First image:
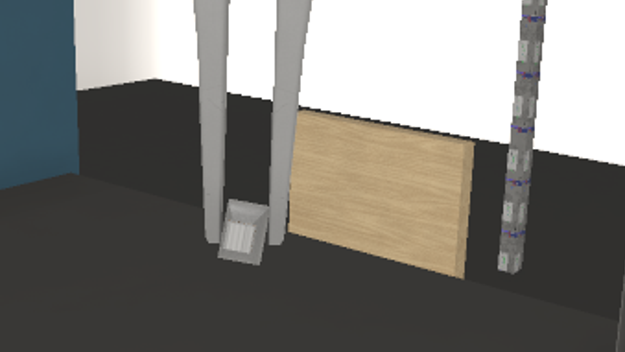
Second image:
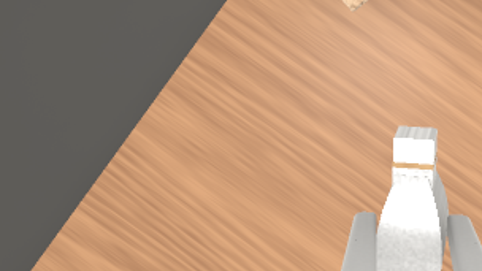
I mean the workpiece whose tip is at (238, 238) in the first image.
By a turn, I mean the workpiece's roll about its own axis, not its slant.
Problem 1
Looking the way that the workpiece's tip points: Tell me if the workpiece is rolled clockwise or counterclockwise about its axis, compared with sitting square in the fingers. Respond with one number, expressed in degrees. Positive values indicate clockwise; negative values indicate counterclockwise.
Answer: -9
